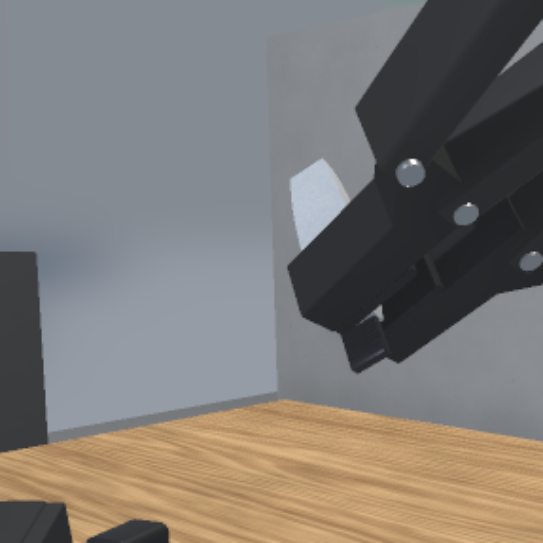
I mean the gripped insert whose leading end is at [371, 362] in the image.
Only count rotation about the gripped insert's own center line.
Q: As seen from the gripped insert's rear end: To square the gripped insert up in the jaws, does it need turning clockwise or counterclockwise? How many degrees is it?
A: clockwise, 11°

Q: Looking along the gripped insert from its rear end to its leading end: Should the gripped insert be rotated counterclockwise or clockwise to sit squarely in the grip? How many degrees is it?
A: clockwise, 11°

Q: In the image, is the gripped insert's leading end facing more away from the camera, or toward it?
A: toward

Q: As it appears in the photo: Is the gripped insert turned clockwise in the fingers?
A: yes
